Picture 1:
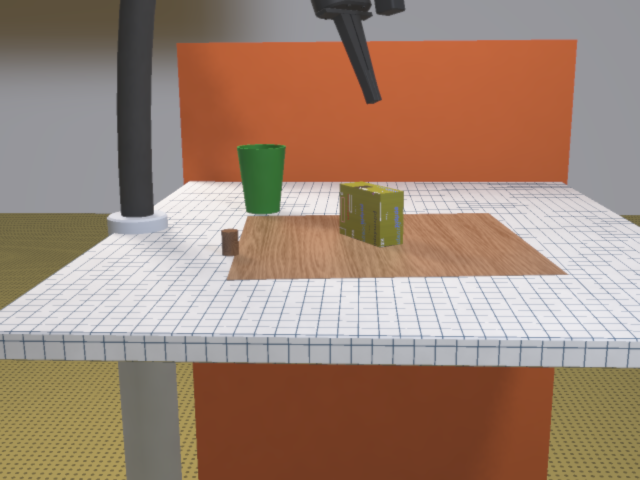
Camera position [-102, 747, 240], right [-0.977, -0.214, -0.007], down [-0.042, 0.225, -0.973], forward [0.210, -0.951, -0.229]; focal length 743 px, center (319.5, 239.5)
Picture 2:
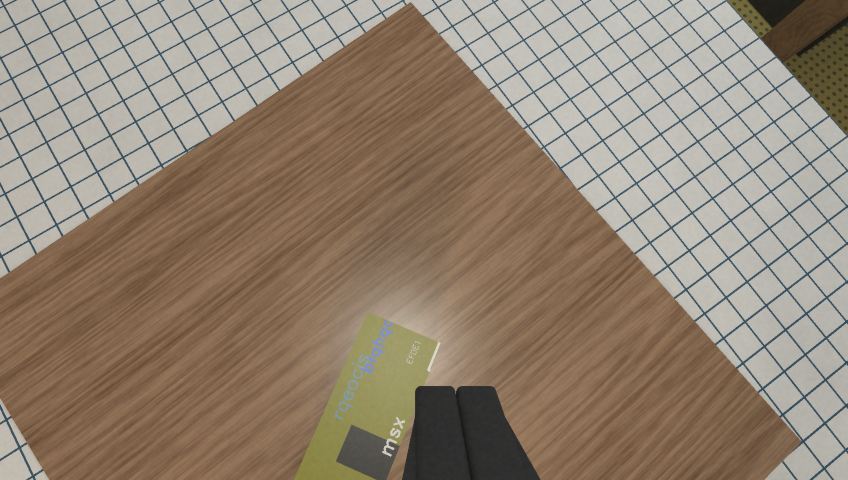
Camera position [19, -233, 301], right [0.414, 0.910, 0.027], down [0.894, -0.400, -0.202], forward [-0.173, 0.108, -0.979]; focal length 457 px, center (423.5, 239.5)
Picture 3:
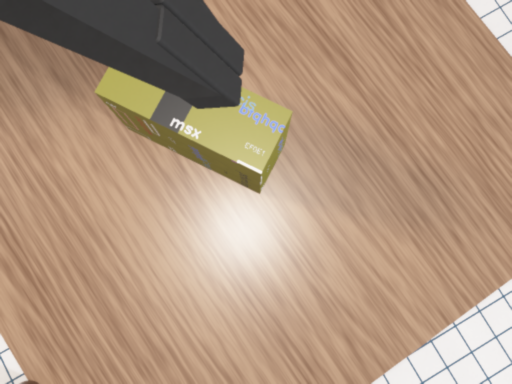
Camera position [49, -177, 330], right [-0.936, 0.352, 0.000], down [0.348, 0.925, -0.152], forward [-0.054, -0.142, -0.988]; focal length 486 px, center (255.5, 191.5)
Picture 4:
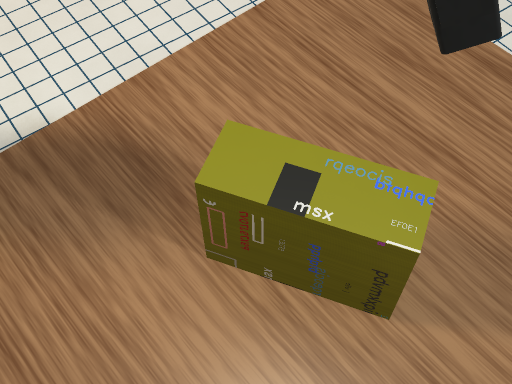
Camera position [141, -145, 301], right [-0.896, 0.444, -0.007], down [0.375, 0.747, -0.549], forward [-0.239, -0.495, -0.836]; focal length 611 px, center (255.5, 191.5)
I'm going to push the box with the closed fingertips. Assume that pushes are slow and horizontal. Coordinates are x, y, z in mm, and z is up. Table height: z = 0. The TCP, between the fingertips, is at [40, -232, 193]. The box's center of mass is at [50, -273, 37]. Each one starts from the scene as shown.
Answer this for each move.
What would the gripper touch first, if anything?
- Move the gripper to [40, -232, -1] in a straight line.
The box
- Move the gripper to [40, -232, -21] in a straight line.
The box
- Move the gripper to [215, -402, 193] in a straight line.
Nothing
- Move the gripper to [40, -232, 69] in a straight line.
The box
